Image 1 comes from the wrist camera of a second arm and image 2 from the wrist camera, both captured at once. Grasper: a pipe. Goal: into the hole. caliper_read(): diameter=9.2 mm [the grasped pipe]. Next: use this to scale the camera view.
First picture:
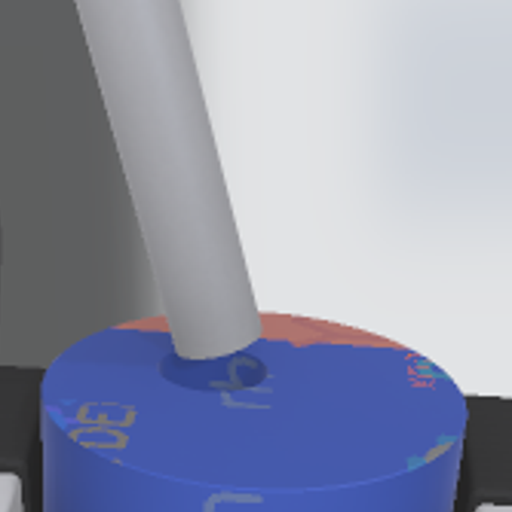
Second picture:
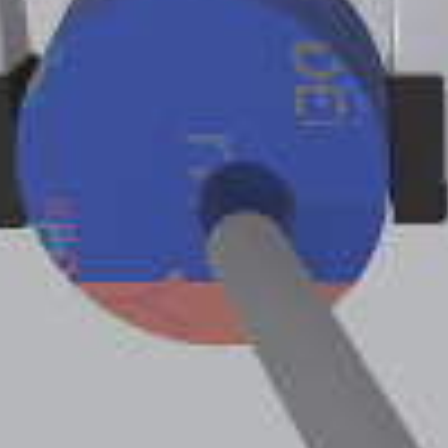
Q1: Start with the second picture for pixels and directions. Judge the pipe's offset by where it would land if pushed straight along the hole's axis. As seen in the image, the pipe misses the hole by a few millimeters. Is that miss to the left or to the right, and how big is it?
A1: To the right, 1 mm
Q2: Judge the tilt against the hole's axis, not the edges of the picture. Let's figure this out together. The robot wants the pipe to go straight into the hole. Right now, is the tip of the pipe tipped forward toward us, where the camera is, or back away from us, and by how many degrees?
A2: Back away from us, 5.0 degrees.
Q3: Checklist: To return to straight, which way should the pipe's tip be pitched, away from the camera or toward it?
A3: The tip should be pitched 5.0° toward the camera.
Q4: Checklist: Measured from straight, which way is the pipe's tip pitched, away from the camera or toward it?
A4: The tip is pitched 5.0° away from the camera.
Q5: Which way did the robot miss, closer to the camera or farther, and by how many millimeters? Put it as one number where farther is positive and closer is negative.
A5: +4 mm
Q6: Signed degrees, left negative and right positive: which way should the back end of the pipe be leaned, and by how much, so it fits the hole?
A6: -15.9°
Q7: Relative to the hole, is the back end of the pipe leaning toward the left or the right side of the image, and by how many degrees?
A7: Toward the right side, 15.9 degrees
